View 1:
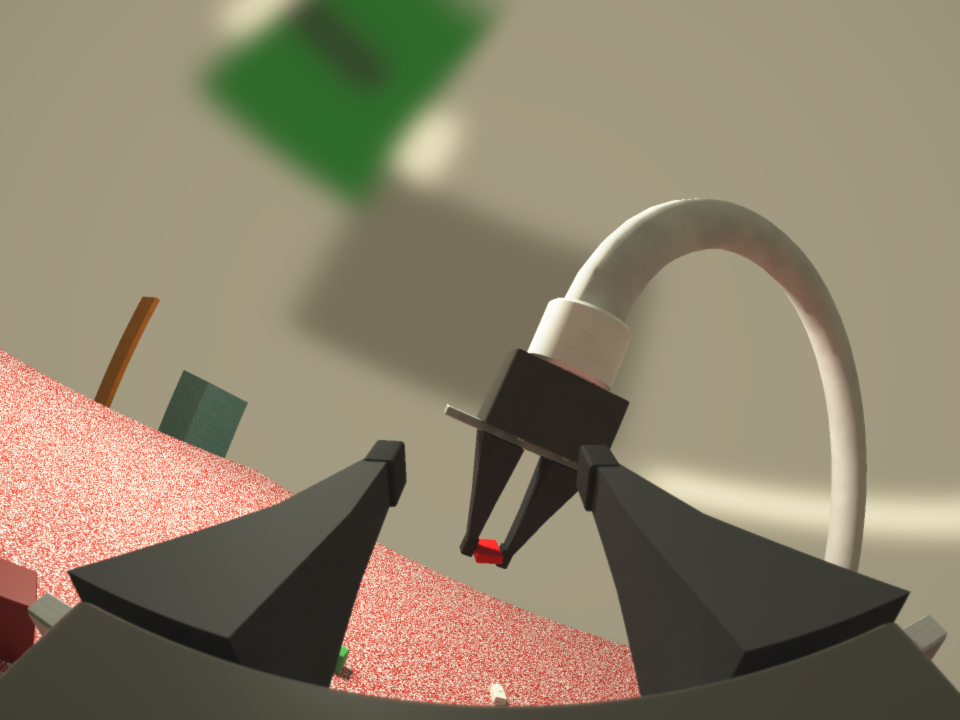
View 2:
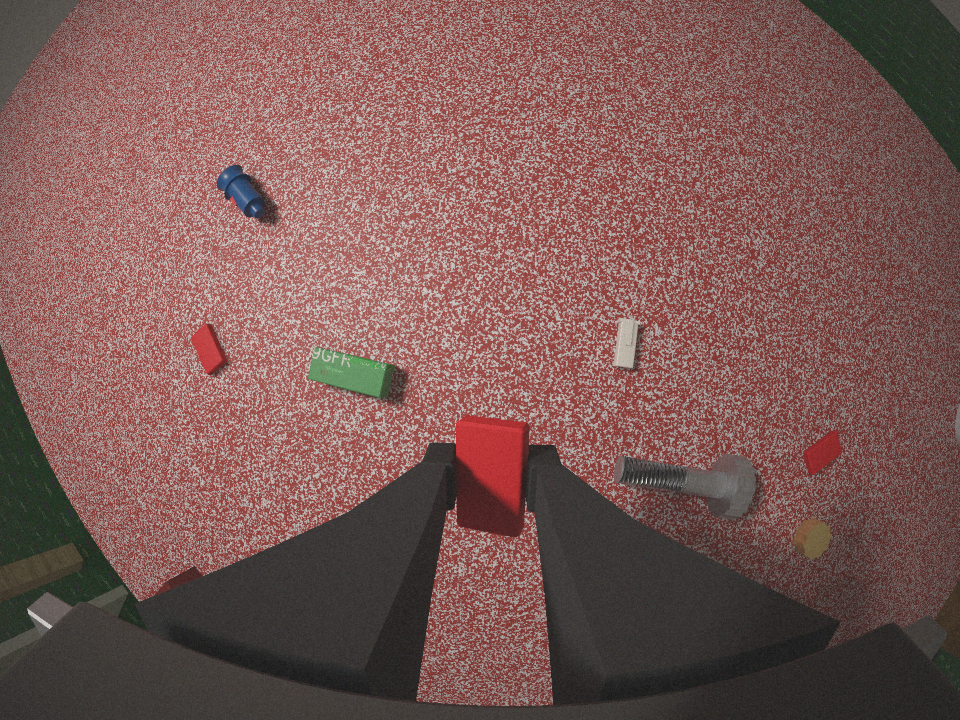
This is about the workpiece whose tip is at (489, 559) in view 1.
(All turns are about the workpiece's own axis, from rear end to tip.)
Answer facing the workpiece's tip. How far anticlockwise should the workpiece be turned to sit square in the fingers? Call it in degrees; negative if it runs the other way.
-18
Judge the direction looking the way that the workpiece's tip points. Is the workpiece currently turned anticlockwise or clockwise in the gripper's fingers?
clockwise
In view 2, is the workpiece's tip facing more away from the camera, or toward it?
away
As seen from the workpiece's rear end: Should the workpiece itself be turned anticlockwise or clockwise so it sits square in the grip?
anticlockwise
